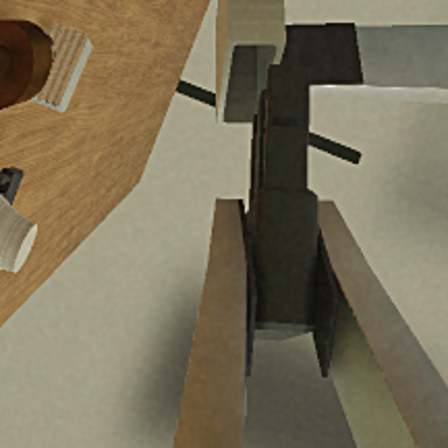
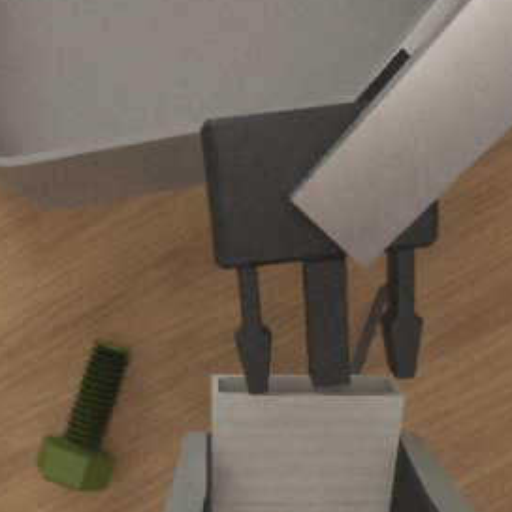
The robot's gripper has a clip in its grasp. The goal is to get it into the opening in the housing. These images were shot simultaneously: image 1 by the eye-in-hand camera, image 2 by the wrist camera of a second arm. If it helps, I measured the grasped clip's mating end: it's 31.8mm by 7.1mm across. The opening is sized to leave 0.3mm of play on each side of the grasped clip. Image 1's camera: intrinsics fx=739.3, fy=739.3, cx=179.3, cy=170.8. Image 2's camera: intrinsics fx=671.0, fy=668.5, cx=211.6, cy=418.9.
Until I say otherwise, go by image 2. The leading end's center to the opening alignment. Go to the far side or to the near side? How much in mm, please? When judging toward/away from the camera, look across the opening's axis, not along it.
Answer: 4.9 mm to the far side
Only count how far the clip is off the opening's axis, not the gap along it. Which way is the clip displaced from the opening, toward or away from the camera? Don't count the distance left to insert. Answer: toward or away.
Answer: toward
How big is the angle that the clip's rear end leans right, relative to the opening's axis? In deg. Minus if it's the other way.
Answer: -6.7
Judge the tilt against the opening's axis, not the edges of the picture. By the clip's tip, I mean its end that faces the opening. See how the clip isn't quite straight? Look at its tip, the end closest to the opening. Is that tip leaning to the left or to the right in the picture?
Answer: Right
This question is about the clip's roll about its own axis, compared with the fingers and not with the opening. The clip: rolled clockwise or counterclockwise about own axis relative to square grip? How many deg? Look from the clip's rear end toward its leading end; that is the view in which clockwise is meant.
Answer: 0.2° counterclockwise
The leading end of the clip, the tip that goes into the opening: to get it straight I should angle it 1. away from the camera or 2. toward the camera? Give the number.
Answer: 1
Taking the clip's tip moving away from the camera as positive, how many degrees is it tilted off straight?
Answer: -1.9°
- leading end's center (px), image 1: (278, 95)
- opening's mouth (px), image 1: (247, 88)
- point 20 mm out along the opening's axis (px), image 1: (249, 184)
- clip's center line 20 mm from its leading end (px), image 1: (275, 198)
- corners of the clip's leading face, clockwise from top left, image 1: (269, 63), (311, 66), (286, 121), (252, 119)
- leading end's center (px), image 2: (329, 380)
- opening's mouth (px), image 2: (304, 385)
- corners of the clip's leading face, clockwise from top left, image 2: (247, 381), (404, 365), (415, 378), (249, 395)
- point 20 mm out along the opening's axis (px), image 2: (311, 279)
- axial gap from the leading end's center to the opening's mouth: 3.3 mm
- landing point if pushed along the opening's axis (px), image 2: (327, 396)
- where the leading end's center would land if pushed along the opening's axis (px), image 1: (278, 80)
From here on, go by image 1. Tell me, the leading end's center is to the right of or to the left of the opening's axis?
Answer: right
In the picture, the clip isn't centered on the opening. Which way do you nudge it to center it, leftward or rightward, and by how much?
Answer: Leftward, 6.0 mm
